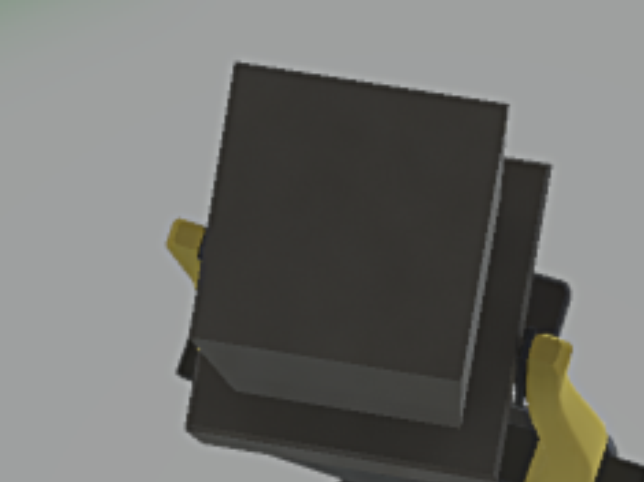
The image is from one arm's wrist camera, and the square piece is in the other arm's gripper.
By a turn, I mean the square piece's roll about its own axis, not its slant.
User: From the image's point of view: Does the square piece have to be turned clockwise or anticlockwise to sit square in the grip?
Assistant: clockwise

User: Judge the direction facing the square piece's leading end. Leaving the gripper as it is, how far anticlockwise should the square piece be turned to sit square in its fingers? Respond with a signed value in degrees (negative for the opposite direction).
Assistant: -9.3

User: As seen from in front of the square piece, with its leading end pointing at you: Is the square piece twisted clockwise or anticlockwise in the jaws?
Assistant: anticlockwise
